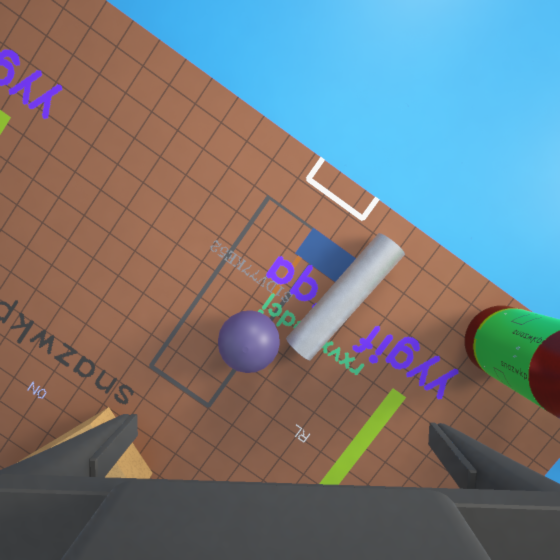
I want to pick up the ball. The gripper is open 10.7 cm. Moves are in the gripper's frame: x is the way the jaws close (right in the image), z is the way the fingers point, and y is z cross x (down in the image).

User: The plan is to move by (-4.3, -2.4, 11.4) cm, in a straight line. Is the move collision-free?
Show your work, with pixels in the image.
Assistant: Path of the gripper's tip: (282, 428) to (221, 309)
Height above the table: 16.5 cm to 5.1 cm
Nothing is in the way.
Answer: Yes
